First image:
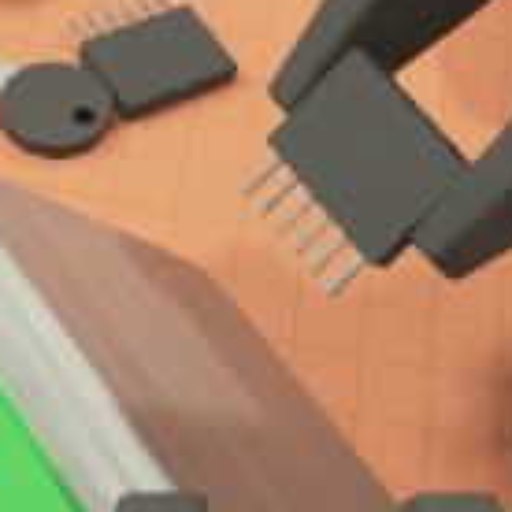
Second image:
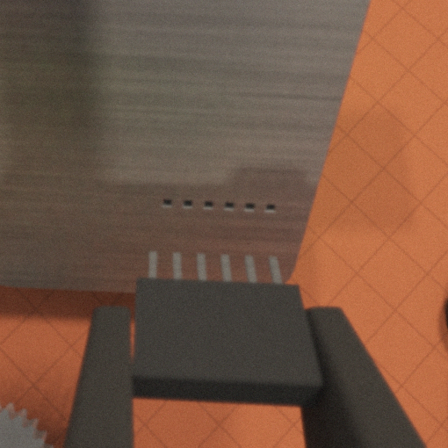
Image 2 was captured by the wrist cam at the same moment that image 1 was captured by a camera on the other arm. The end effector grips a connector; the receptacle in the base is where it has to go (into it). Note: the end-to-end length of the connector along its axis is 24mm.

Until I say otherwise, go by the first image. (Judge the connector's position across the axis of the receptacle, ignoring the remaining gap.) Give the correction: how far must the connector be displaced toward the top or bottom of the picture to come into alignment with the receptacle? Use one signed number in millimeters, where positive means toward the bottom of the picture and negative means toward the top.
-0.9 mm
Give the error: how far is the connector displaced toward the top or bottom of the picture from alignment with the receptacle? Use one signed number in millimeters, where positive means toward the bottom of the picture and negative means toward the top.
+0.9 mm
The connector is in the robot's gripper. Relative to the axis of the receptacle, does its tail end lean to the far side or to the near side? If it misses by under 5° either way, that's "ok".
Near side
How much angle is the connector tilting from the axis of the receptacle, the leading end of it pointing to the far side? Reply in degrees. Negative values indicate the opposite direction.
6
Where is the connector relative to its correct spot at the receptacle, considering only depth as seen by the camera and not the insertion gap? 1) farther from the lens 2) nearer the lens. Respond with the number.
2
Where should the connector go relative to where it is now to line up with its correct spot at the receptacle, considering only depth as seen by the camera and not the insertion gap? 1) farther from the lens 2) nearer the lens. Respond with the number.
1
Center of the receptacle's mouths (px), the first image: x=198, y=317
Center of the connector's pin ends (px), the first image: x=284, y=243
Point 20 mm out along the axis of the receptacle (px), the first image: x=306, y=212
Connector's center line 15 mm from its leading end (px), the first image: x=366, y=160
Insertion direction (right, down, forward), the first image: [-0.68, 0.71, 0.18]
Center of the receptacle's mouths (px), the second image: x=219, y=205
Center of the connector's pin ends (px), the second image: x=212, y=257
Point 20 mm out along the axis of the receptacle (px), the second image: x=231, y=299
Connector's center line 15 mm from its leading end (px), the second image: x=219, y=333
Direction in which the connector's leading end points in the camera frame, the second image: [0.06, -0.51, 0.86]
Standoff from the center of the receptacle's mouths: 15.9 mm
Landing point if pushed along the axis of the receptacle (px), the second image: x=204, y=185
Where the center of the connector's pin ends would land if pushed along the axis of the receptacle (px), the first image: x=197, y=328
